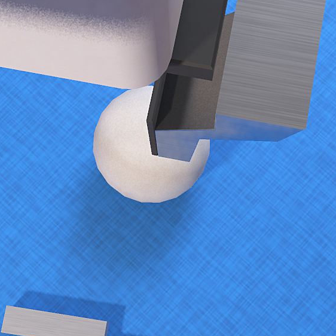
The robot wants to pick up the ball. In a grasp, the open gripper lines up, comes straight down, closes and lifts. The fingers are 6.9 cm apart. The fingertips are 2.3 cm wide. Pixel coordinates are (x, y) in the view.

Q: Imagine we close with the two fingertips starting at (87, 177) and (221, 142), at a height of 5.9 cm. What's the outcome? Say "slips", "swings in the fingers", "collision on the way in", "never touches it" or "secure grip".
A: slips
